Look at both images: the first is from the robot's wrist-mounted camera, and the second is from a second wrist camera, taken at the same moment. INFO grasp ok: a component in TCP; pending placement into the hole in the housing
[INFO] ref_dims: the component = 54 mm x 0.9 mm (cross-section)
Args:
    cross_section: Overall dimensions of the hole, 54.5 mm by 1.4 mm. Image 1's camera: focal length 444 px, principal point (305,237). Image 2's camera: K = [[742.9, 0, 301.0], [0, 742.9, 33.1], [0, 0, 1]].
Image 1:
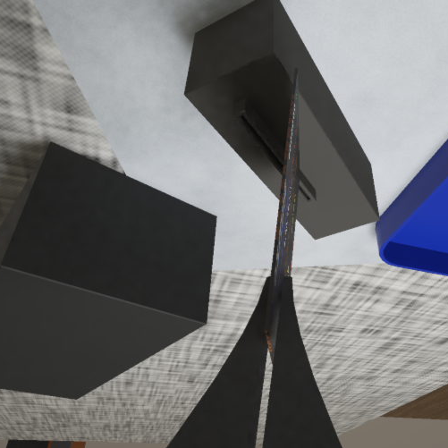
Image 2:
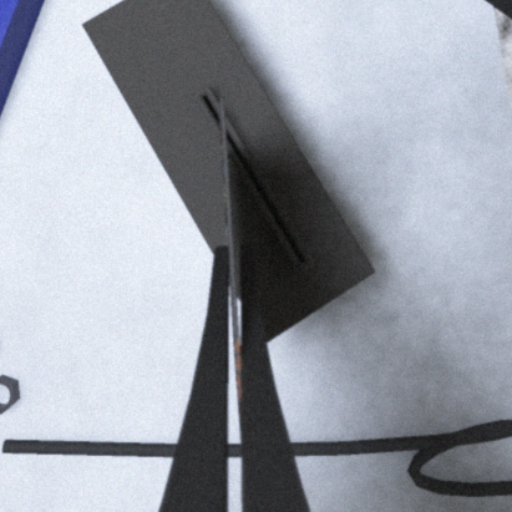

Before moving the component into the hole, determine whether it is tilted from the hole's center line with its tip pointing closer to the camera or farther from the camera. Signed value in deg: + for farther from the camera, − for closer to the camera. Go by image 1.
-3
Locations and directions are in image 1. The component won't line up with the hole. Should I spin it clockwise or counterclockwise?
Spin it 27° counterclockwise.
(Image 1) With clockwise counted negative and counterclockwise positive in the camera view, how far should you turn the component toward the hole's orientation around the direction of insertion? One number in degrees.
+27°
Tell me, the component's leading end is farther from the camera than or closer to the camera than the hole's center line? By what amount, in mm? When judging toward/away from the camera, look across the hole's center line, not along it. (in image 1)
19 mm closer
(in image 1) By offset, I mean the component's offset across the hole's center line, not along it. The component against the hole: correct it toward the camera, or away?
away
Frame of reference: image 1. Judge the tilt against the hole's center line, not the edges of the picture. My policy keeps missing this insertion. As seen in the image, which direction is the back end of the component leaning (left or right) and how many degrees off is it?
Left, 6 degrees
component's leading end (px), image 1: (297,129)
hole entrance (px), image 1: (279,163)
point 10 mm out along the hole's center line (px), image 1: (279,182)
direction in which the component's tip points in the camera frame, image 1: [0.07, -0.85, 0.51]
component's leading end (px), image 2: (228,250)
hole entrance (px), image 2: (252,177)
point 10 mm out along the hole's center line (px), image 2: (250,176)
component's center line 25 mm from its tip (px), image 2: (229,252)
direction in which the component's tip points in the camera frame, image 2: [-0.10, 0.26, 0.96]
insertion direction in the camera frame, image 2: [0.00, 0.21, 0.98]
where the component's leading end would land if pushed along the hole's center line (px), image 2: (229,250)
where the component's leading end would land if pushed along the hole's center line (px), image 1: (297,126)
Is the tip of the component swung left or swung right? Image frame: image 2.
It's swung left.
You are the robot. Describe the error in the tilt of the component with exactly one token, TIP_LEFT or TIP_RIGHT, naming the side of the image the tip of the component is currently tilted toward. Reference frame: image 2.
TIP_LEFT
